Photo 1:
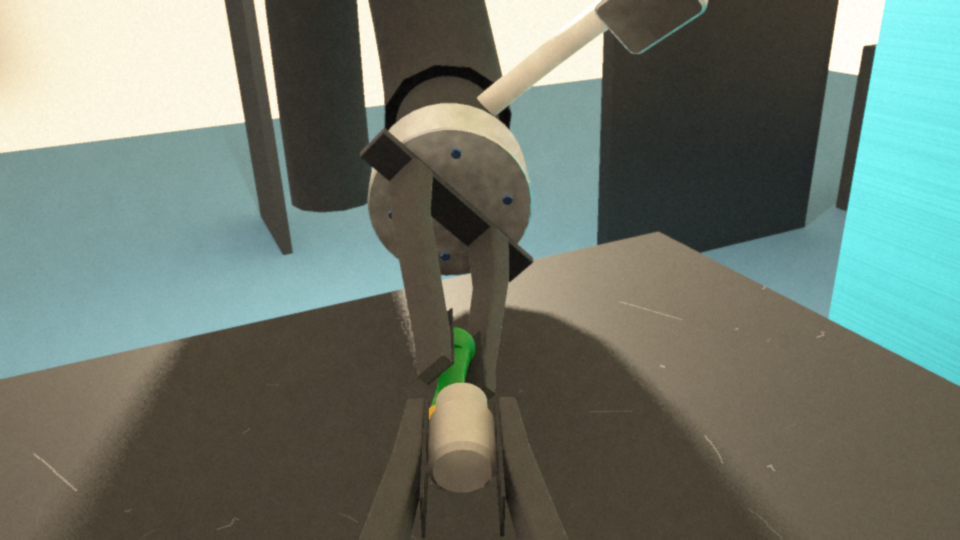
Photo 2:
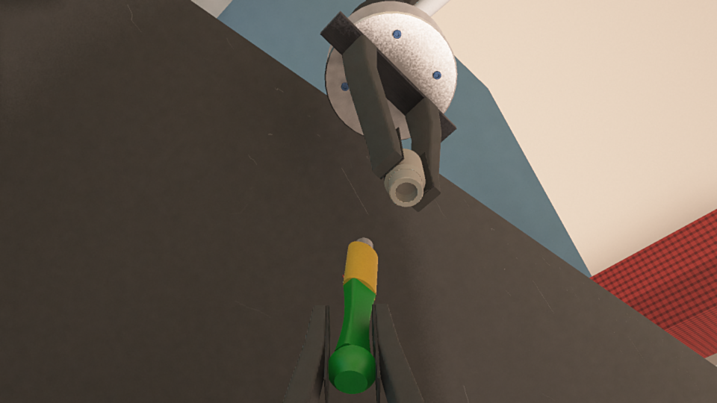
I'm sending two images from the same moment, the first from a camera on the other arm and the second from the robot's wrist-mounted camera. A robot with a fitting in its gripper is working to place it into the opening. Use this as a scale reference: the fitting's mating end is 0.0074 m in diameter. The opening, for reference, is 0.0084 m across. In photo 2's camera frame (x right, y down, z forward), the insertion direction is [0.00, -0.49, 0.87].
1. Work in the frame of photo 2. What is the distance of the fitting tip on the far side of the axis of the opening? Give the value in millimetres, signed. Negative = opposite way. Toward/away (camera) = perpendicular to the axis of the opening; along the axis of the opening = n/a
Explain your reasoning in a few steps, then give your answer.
Photo 2: leading end at (363, 245), opening at (406, 192)
Photo 1: leading end at (443, 480), opening at (461, 401)
Let g be the gap along the axis, d the offset away from photo 2's camera, and s the offset to the right in photo 2
s ≈ -17.9 mm
In photo 2 it looks 18.1 mm out along the axis: 0.48 g + 0.87 d + 0.08 s = 18.1
In photo 1 it looks -21.2 mm out along the axis: 0.65 g - 0.5 d + 0.58 s = -21.2
Solving: g = 0.4 mm, d = 22.2 mm
Answer: 22.2
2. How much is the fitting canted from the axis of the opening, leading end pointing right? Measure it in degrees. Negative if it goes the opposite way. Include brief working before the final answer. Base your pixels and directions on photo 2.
Leading end at (363, 245)
50 mm back along its center line: (355, 333)
If it were straight, that would be at (364, 333)
The difference has a component of 9.2 px left
At about 3.13 px/mm, that's 9.2 / 3.13 = 2.9 mm
Its tail end leans asin(2.9 / 50) = 3° that way, so its leading end points right
Answer: 3
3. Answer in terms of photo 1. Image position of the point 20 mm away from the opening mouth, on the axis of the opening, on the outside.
(460, 354)
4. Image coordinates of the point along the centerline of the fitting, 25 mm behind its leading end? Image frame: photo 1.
(448, 421)
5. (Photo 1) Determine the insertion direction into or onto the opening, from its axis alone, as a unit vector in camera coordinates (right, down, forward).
[0.04, 0.50, -0.86]
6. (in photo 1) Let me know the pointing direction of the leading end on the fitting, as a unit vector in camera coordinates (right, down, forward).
[0.00, 0.46, -0.89]
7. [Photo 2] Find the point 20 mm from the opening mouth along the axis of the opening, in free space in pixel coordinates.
(410, 220)
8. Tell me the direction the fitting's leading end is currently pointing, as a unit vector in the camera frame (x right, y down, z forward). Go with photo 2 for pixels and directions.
[0.06, -0.50, 0.87]
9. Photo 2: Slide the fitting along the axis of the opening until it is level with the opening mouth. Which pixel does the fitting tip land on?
(363, 244)
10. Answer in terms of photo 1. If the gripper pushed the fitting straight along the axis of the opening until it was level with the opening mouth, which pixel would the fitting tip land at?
(443, 481)
